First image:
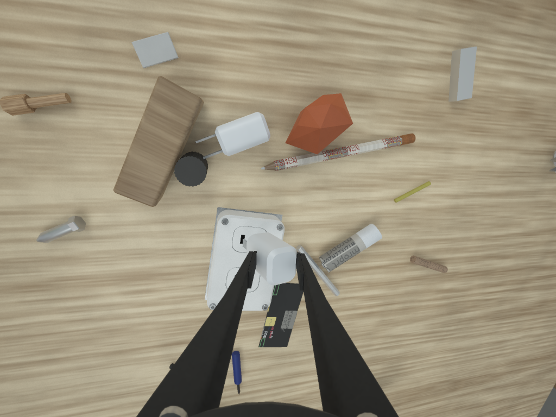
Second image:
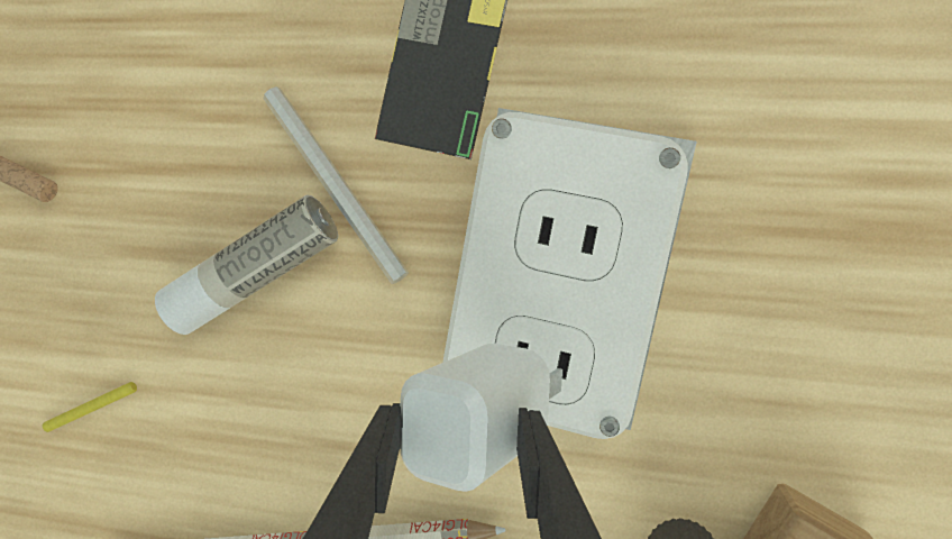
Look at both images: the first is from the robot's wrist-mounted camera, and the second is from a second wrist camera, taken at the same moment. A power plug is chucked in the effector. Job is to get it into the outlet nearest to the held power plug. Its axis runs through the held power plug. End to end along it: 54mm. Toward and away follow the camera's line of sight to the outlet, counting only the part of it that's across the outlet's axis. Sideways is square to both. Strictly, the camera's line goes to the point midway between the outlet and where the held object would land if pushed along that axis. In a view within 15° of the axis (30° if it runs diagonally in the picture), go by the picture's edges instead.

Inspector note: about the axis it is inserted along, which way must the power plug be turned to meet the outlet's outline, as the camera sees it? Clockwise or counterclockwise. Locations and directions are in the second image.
clockwise
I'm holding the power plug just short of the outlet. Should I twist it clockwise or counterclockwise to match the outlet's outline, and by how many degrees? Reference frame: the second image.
Clockwise, 8 degrees.
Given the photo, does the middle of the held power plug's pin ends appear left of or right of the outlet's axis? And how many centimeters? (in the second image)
right, 0.16 cm
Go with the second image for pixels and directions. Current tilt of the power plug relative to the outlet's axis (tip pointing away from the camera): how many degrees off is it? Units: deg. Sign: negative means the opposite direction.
-8
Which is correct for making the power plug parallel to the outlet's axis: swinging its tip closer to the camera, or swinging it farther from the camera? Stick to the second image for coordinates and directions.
farther
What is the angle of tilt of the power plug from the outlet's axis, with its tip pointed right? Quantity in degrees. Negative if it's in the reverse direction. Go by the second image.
13
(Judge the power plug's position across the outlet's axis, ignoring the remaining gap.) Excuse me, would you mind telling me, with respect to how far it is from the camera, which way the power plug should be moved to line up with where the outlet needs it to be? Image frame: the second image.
Nearer the camera
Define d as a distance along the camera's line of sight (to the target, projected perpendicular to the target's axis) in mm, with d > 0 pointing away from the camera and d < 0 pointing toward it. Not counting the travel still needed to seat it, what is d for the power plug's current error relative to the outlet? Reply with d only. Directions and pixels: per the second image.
1.6
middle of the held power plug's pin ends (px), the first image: (250, 241)
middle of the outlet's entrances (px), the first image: (249, 240)
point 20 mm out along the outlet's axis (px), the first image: (253, 248)
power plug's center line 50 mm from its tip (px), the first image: (280, 264)
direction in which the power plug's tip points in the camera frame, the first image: [-0.49, -0.18, 0.85]
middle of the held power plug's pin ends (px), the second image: (539, 375)
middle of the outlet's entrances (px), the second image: (541, 360)
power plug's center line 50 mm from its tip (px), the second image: (446, 429)
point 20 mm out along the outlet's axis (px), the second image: (530, 378)
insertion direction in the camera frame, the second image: [0.25, -0.12, 0.96]
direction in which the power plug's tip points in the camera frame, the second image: [0.50, -0.12, 0.86]
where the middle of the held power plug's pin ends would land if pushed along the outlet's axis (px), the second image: (543, 367)
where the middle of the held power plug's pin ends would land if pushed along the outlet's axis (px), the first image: (249, 237)
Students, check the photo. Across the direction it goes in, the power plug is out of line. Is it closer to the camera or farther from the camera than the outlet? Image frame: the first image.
Closer
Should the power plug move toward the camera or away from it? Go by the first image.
away
